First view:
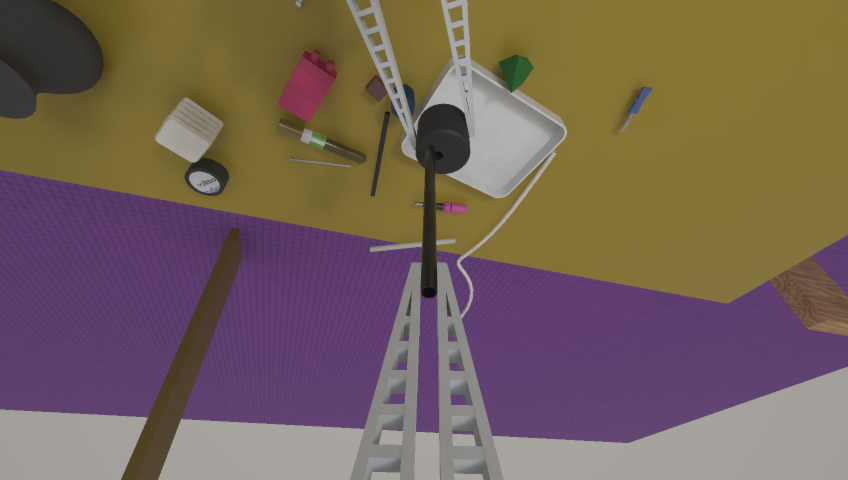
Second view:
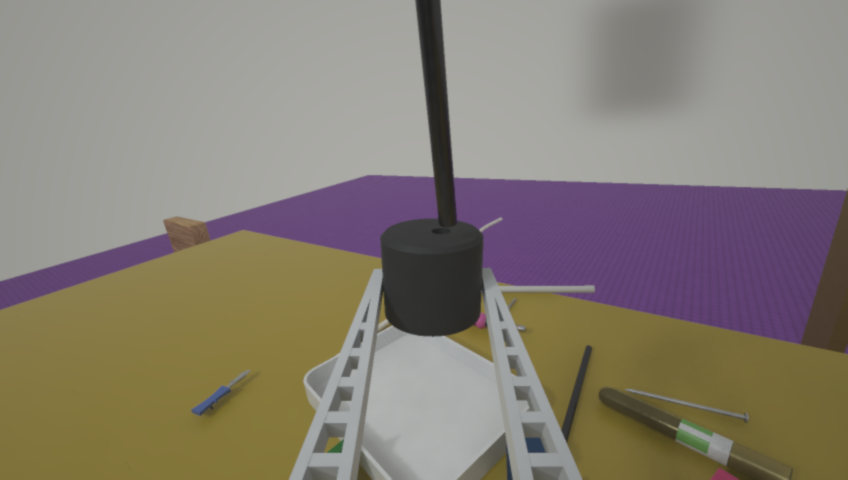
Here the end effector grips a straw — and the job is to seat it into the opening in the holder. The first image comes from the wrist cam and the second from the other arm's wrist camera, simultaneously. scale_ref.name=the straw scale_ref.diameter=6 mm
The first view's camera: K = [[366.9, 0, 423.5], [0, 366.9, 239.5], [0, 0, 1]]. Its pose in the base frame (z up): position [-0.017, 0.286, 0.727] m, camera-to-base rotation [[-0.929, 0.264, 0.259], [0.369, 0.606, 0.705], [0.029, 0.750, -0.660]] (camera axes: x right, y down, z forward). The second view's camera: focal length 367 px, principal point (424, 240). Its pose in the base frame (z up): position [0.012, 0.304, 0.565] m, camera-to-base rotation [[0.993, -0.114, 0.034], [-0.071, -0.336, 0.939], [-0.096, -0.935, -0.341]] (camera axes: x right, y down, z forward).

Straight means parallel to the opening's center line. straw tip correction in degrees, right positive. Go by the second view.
-5

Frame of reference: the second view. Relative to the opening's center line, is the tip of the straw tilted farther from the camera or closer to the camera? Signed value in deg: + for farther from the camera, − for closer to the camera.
+14

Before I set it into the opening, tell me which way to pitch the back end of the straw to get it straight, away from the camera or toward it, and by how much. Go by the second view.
Away from the camera by 14°

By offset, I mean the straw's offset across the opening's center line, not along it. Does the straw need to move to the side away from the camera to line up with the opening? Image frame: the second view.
Yes

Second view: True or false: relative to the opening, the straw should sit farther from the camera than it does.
True

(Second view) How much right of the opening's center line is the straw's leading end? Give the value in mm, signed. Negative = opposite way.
+2.3

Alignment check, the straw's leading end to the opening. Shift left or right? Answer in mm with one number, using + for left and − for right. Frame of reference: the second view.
+2.3
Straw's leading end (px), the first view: (430, 149)
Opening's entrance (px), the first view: (437, 155)
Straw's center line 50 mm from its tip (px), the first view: (429, 186)
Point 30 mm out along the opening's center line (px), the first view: (437, 186)
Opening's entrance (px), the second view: (441, 231)
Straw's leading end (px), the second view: (448, 222)
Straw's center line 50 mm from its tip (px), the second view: (432, 50)
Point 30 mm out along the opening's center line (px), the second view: (440, 144)
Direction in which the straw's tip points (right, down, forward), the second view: [0.11, 0.84, 0.54]
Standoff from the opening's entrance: 6.3 mm
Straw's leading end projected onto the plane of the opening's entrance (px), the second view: (447, 241)
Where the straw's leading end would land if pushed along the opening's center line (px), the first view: (430, 143)
